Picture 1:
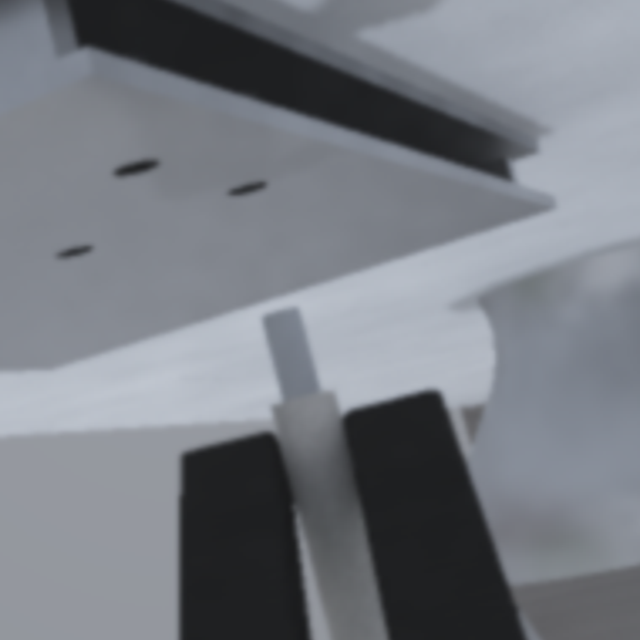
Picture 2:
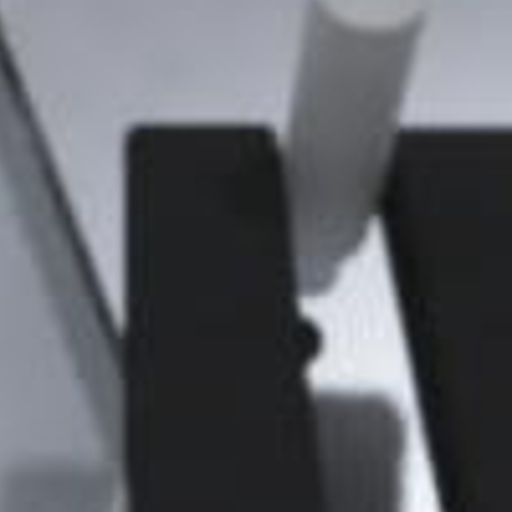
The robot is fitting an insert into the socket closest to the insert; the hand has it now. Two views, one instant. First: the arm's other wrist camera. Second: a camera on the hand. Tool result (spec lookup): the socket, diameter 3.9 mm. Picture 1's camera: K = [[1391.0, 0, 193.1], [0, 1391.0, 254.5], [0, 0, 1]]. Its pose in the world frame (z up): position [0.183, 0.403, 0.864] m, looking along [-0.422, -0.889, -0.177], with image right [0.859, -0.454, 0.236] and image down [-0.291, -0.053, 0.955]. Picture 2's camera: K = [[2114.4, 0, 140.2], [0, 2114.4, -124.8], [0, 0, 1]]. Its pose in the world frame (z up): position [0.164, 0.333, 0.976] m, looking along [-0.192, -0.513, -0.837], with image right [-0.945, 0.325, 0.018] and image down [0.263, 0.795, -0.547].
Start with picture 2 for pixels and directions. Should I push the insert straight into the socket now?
Yes. It's lined up and straight, so guide it straight in.
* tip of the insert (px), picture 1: (280, 312)
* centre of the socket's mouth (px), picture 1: (247, 189)
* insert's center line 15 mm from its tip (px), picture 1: (322, 474)
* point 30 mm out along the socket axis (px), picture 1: (329, 510)
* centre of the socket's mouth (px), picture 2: (297, 340)
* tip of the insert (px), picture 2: (310, 272)
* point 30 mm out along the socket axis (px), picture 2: (339, 148)
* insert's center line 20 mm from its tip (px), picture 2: (340, 132)
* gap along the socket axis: 12 mm
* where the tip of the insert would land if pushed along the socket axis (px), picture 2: (296, 339)
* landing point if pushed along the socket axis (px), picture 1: (248, 189)
